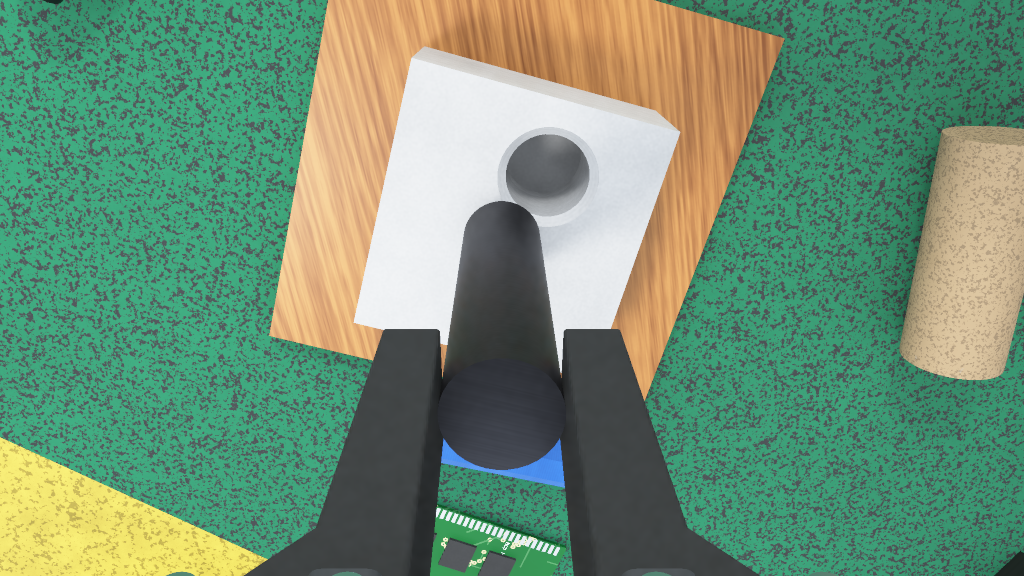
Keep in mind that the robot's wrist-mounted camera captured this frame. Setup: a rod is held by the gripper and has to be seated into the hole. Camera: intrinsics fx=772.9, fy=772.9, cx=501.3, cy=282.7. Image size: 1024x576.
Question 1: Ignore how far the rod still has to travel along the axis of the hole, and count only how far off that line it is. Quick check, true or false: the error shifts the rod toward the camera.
False
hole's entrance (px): (548, 178)
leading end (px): (501, 238)
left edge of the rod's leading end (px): (463, 242)
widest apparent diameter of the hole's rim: 85 px
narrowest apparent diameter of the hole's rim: 82 px
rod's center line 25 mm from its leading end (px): (501, 276)
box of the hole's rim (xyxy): [506, 136, 590, 218]
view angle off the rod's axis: 18.3°
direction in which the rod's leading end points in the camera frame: [0.00, -0.37, 0.93]
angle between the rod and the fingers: 7.7°
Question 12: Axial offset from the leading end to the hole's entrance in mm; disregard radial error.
Unclear when looking along the axis: roughly 0 to 8 mm. A side view would help.
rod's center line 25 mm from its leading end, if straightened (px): (501, 276)
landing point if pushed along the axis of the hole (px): (501, 238)
